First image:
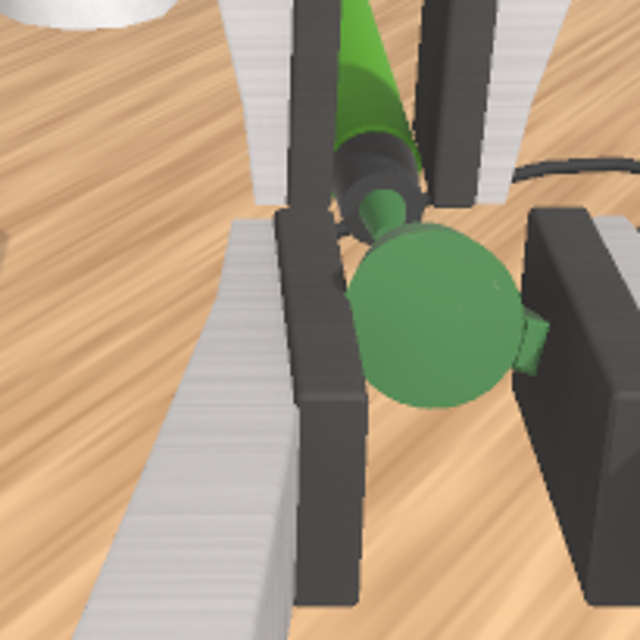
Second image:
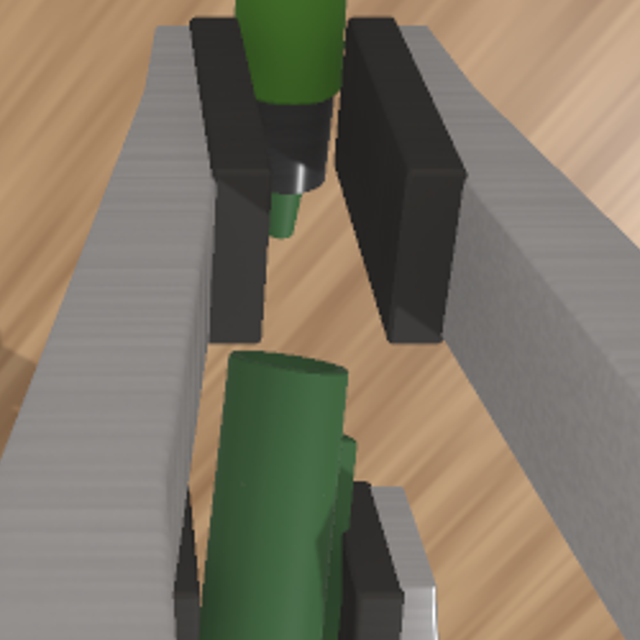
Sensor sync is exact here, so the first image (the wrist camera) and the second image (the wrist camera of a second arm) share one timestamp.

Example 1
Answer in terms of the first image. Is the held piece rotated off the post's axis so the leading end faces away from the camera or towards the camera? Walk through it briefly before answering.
Leading end at [423, 289]
30 mm back along its center line: [428, 306]
If it were straight, that would be at [459, 418]
The difference has a component of 101.6 px towards the camera
At about 7.59 px/mm, that's 101.6 / 7.59 = 13.4 mm
Its rear end leans asin(13.4 / 30) = 27° that way, so its leading end points away from the camera
Final answer: away

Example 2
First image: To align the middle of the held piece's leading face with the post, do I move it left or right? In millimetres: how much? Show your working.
Leading end at [423, 289], post at [389, 237]
Gap along the axis ≈ 20.0 mm
Pushed straight on, it lands at [404, 221]
Its miss has a component of 18.3 px right
Scale that way ≈ 7.14 px/mm
Offset = 18.3 / 7.14 = 2.6 mm
Final answer: left, 2.6 mm

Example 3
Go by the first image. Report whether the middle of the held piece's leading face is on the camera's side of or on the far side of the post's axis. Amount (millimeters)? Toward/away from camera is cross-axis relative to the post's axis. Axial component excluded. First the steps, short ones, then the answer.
The first image: leading end at [423, 289], post at [389, 237]
The second image: leading end at [288, 361], post at [279, 232]
Let g be the gap along the axis, d the offset away from the first image's camera, and s the offset to the right in the first image
s ≈ 2.6 mm
In the first image it looks 7.6 mm out along the axis: 0.47 g + 0.88 d - 0.01 s = 7.6
In the second image it looks 18.7 mm out along the axis: 0.89 g - 0.46 d + 0.06 s = 18.7
Solving: g = 19.8 mm, d = -1.9 mm
Final answer: camera's side, 1.9 mm
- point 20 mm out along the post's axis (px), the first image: [407, 307]
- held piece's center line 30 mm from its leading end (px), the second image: [266, 571]
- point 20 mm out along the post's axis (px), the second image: [273, 351]
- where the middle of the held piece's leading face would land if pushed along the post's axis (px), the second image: [295, 240]

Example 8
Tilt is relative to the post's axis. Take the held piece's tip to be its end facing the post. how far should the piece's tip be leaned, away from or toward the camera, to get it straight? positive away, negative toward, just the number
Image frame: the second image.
-26°

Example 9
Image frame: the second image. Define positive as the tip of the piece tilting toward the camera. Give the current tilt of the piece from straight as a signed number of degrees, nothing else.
-26
